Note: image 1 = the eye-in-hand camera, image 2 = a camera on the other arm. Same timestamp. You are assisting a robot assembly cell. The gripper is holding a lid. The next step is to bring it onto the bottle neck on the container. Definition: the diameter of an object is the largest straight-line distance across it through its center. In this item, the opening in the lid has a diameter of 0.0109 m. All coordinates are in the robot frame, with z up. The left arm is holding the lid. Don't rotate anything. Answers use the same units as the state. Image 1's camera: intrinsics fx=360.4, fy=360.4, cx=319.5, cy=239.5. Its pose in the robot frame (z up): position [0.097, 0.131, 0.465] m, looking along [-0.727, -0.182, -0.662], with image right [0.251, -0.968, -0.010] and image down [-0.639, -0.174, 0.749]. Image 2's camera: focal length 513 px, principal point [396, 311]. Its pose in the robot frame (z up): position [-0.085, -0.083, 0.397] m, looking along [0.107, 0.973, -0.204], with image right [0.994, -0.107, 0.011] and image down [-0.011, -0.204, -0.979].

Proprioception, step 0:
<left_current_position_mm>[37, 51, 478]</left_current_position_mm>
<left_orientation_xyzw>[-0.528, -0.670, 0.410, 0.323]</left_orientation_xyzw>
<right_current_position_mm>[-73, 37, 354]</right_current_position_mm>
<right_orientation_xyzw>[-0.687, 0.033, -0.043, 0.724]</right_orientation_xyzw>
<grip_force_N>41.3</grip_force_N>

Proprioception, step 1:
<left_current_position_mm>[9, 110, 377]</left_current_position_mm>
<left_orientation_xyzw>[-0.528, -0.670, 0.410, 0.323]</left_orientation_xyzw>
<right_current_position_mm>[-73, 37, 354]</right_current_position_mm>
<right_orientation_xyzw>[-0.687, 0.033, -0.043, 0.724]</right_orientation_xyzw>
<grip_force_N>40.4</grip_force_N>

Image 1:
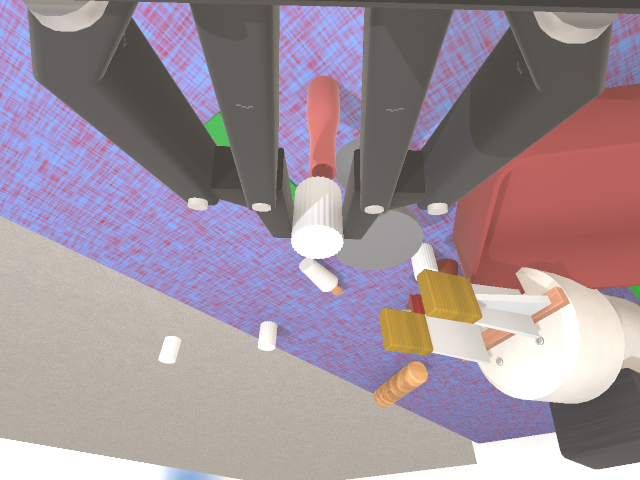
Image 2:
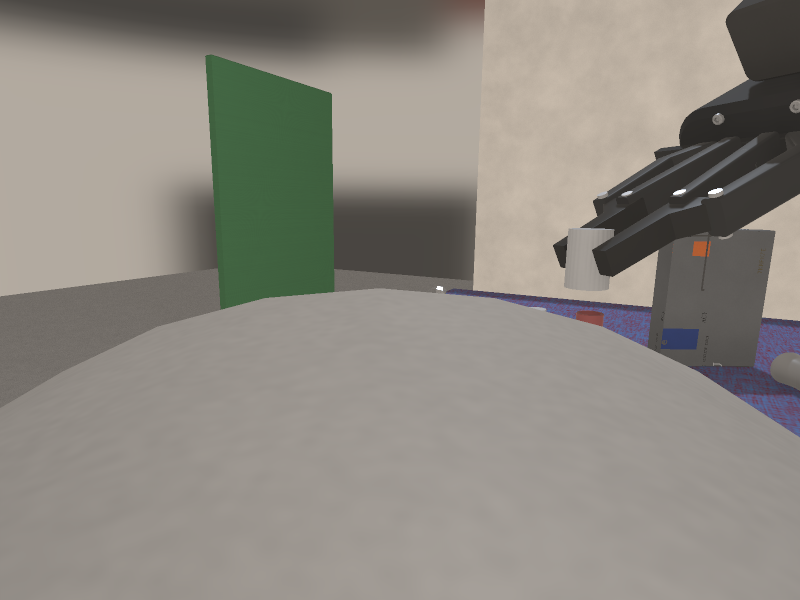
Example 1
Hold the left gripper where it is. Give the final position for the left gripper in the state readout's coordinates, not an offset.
[9, 110, 377]
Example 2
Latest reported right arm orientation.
[-0.687, 0.033, -0.043, 0.724]
